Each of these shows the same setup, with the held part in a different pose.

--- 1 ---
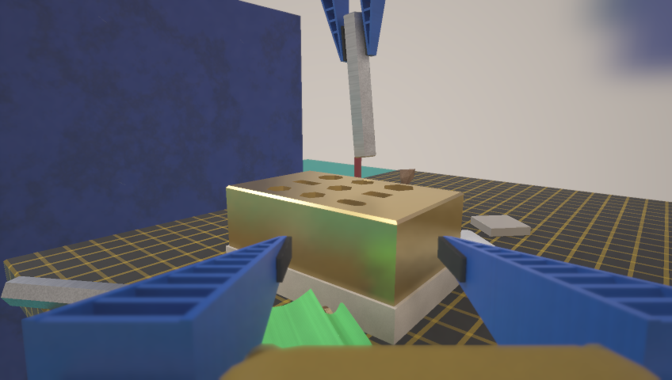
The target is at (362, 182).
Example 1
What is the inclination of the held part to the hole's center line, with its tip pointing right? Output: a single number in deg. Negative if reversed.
5
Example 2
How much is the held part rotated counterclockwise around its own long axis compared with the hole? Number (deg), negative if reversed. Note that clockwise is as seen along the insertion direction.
2
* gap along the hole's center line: 18.7 mm

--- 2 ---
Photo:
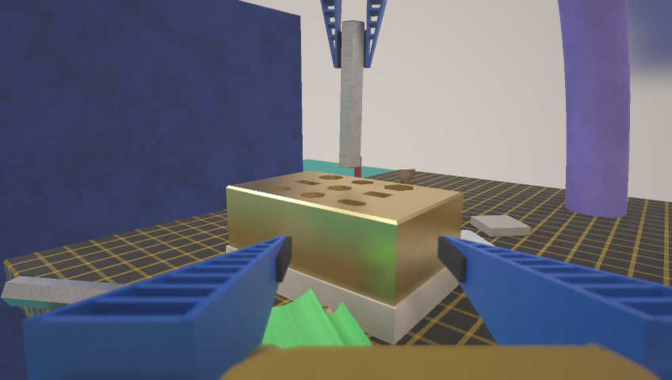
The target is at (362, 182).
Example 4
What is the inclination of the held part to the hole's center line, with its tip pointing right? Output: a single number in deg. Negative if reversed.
-1
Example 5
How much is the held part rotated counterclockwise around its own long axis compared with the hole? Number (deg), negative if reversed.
7
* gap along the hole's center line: 11.4 mm

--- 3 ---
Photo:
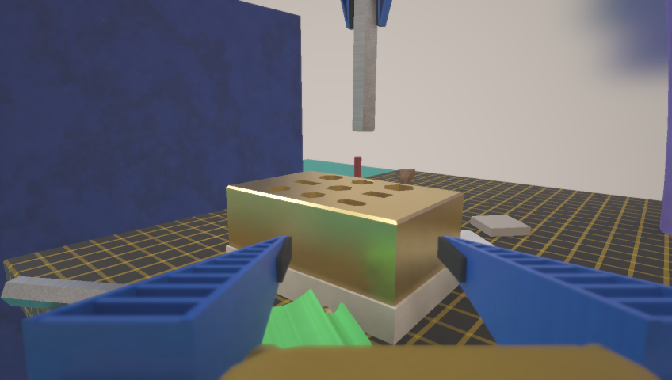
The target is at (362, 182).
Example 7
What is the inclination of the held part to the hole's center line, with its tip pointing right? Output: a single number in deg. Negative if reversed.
0
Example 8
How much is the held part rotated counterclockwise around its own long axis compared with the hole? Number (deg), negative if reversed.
0
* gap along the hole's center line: 37.6 mm

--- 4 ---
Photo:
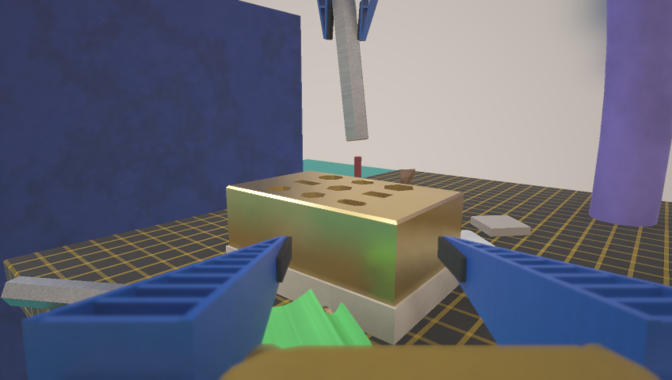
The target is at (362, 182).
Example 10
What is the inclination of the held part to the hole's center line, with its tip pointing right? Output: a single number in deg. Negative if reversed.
7
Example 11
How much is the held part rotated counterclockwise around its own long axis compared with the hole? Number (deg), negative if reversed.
0
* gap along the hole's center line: 31.0 mm

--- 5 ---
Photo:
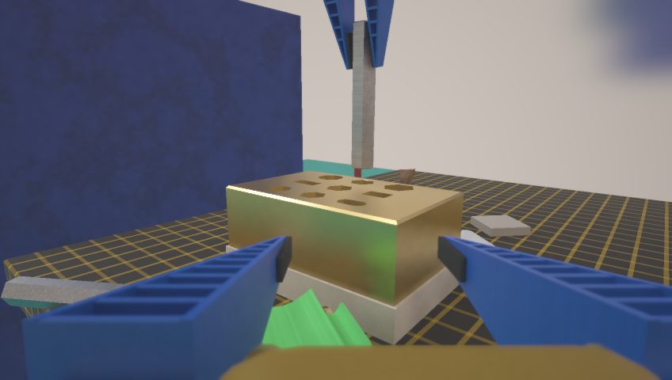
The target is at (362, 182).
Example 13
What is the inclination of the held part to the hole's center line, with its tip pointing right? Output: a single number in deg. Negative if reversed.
0
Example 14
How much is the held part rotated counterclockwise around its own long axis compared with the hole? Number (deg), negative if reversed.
0
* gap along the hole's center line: 11.0 mm

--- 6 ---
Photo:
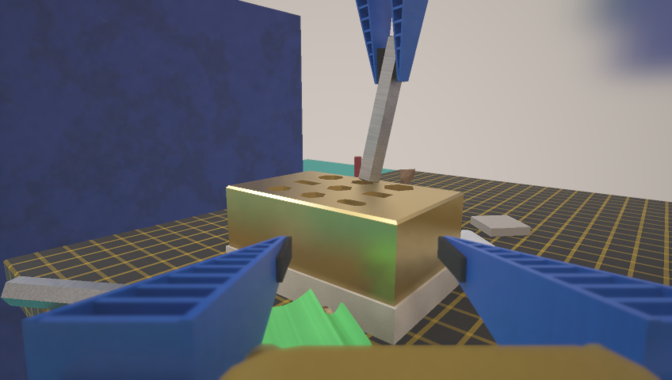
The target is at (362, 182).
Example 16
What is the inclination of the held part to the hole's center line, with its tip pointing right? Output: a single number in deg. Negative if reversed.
-11
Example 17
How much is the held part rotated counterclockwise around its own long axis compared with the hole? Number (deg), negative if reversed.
4
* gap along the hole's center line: 2.0 mm

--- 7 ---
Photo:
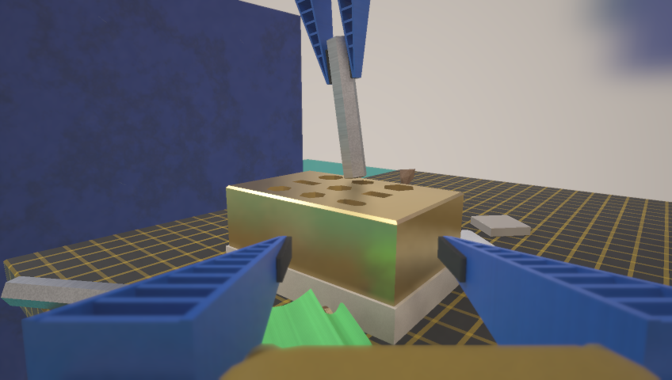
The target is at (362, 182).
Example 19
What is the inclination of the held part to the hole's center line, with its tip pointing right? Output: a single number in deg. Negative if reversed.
8
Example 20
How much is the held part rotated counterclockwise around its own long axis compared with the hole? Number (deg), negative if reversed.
-6
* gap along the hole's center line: 3.5 mm

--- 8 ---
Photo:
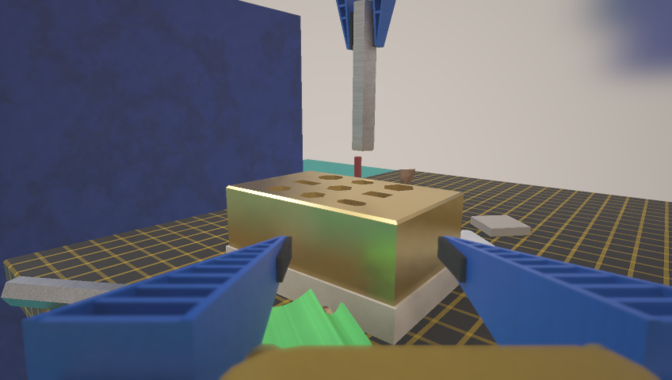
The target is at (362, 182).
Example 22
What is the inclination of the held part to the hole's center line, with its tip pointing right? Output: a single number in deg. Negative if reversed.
0
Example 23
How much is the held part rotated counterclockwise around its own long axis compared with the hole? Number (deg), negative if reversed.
0
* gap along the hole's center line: 24.1 mm
